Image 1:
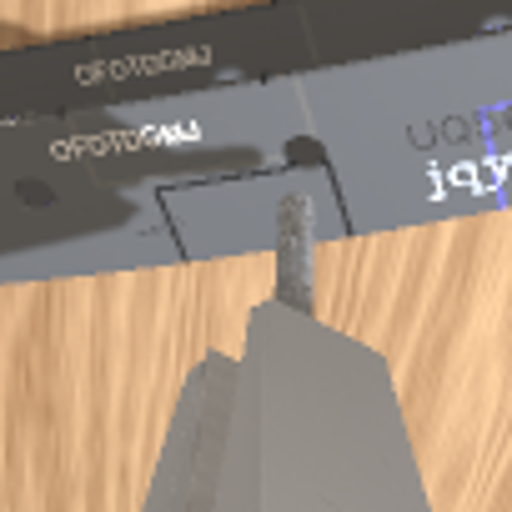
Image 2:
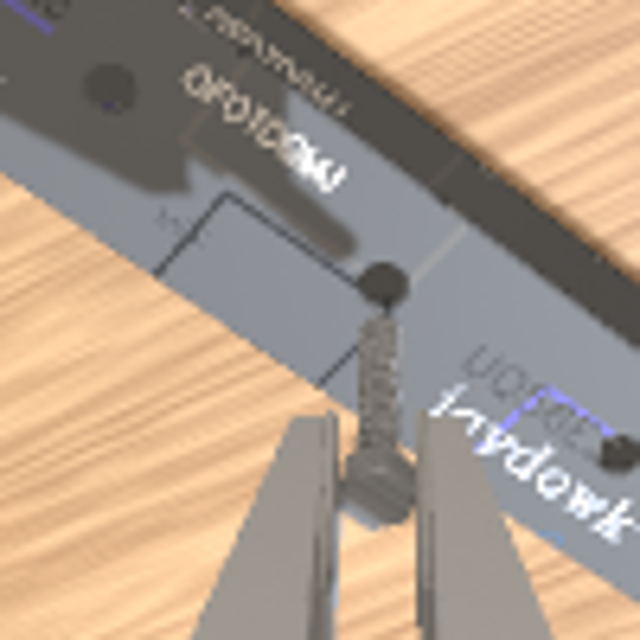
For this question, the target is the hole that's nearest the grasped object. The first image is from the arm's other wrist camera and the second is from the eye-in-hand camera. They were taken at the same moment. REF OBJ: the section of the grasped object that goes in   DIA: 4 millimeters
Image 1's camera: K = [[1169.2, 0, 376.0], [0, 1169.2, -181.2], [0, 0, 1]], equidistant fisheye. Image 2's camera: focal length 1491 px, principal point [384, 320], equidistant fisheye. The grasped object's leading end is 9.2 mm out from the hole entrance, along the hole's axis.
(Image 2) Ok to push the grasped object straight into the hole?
Yes. It's lined up and straight, so push it straight in.
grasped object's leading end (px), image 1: [297, 205]
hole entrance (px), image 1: [302, 154]
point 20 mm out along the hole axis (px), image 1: [298, 273]
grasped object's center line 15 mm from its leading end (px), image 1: [293, 301]
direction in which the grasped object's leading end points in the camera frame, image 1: [-0.03, -0.38, 0.93]
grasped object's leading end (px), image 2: [380, 331]
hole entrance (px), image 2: [382, 286]
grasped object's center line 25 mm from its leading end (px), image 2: [378, 494]
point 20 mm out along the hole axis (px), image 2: [381, 399]
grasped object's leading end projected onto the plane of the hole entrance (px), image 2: [381, 282]
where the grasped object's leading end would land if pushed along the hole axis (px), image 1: [299, 153]
